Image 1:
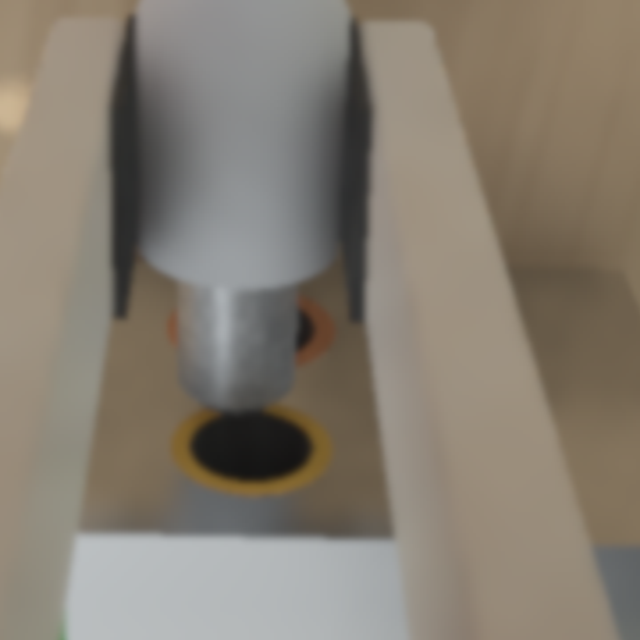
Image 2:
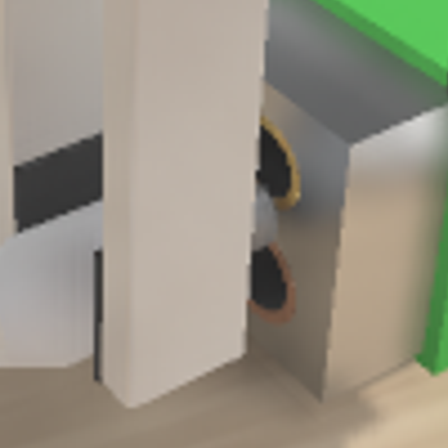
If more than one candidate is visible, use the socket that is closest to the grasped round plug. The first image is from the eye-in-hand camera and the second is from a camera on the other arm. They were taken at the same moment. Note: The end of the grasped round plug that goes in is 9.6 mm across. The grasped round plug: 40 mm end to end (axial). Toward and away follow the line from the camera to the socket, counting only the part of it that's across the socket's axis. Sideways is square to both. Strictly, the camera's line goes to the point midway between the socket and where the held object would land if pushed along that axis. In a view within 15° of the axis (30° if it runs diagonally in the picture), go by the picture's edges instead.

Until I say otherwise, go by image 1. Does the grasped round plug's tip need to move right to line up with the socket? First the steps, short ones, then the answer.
Leading end at [235, 392], socket at [251, 446]
Gap along the axis ≈ 1.3 mm
Pushed straight in, it lands at [235, 406]
Its miss has a component of 16.3 px left
Scale that way ≈ 12.39 px/mm
Offset = 16.3 / 12.39 = 1.3 mm
Answer: yes

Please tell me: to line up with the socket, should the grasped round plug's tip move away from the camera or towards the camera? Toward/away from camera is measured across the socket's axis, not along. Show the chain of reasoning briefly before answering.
Image 1: leading end at [235, 392], socket at [251, 446]
Image 2: leading end at [261, 204], socket at [265, 160]
Let g be the gap along the axis, d the offset away from image 1's camera, and s the offset to the right in image 1
s ≈ -1.3 mm
In image 1 it looks 4.3 mm out along the axis: 0.83 g + 0.56 d = 4.3
In image 2 it looks 4.8 mm across the axis (down is positive): 0.68 d - 0.73 s = 4.8
Solving: g = 1.4 mm, d = 5.7 mm
Answer: towards

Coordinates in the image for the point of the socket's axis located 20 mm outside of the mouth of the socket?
[254, 218]

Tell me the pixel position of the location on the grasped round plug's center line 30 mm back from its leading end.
[242, 50]

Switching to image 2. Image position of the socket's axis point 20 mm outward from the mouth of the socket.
[133, 216]

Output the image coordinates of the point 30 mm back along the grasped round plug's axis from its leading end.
[59, 291]

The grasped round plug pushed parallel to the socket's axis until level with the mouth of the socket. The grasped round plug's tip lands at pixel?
[269, 201]
